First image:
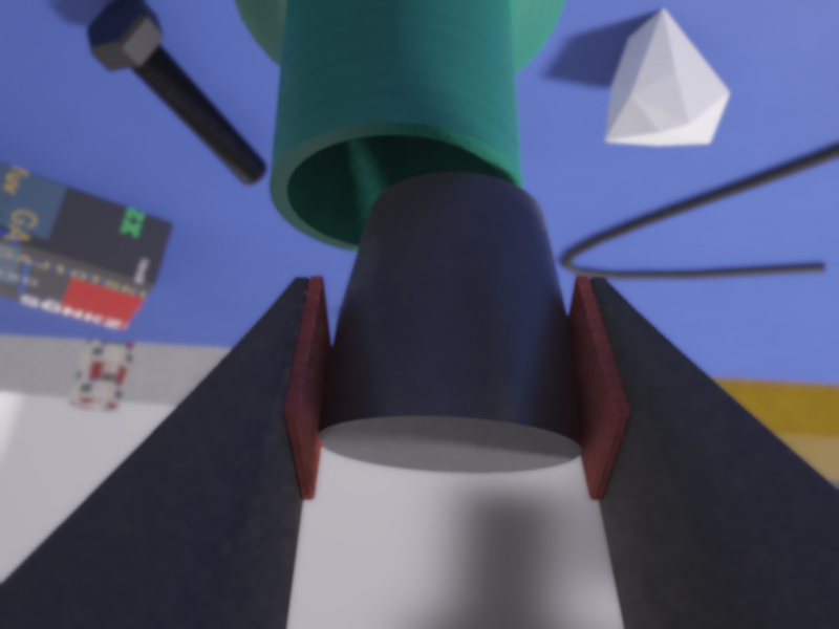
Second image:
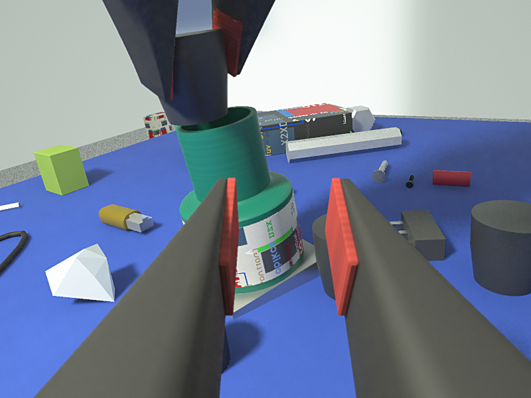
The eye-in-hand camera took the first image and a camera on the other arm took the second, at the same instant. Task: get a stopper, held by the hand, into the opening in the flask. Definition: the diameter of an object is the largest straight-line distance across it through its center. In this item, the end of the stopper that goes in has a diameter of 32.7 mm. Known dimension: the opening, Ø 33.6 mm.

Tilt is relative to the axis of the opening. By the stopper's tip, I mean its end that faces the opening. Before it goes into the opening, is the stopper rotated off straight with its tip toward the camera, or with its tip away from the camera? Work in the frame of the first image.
It's rotated with its tip away from the camera.
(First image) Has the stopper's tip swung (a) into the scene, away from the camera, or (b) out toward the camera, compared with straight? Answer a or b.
a
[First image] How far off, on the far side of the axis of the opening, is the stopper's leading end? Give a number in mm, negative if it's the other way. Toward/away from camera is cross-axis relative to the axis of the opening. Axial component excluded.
0.3
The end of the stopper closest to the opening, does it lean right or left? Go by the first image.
It leans right.
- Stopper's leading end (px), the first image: [456, 223]
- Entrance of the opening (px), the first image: [396, 201]
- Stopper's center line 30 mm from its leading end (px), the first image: [448, 414]
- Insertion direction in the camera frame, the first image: [0.00, -0.93, 0.36]
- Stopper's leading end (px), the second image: [198, 117]
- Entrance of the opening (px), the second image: [215, 118]
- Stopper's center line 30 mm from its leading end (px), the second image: [184, 46]
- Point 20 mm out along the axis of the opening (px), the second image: [204, 75]
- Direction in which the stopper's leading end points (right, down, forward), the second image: [0.13, 0.89, 0.43]
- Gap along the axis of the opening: 3.8 mm
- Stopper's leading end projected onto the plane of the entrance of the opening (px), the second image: [200, 125]
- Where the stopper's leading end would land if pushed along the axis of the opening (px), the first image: [455, 202]
